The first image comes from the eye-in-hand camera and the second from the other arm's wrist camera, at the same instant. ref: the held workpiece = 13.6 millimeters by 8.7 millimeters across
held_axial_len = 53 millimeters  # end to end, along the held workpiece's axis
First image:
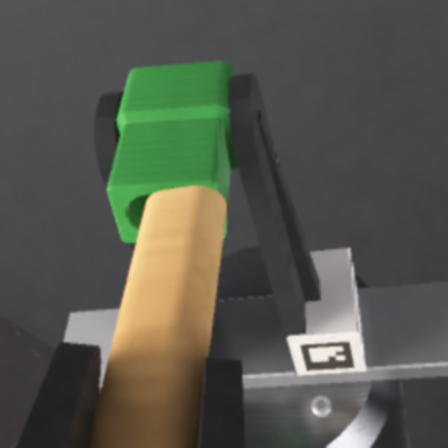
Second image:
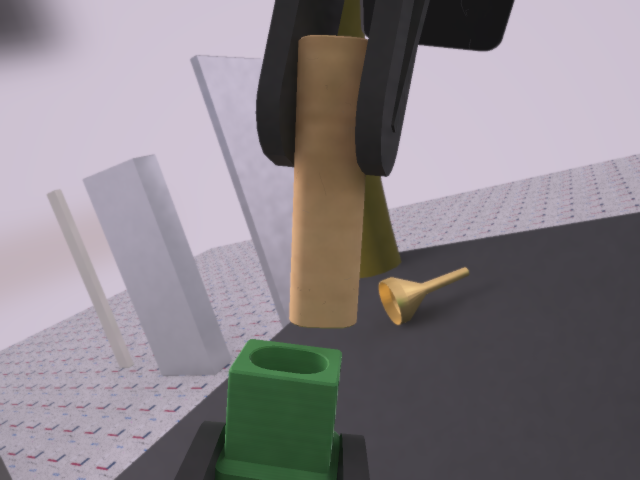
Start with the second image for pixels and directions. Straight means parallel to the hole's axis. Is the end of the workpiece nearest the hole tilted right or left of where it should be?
right
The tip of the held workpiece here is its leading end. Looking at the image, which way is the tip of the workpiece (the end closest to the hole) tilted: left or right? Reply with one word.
right
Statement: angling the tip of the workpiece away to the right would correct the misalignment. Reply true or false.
false
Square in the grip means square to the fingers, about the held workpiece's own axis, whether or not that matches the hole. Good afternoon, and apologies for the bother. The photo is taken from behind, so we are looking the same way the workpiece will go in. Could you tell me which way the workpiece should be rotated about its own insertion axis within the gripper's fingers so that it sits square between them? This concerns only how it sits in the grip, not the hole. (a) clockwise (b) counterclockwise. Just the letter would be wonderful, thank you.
a
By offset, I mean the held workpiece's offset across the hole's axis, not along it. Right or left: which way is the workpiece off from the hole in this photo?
It's off to the right.
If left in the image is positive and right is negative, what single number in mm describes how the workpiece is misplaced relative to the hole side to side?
-5.9 mm
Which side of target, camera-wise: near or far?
Far.
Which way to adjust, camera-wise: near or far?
Near.
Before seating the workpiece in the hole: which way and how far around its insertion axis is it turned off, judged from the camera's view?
counterclockwise 10°
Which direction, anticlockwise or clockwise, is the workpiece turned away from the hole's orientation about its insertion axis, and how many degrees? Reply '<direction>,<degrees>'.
anticlockwise,10
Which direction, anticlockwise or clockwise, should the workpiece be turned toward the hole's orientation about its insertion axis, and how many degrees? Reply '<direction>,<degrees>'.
clockwise,10
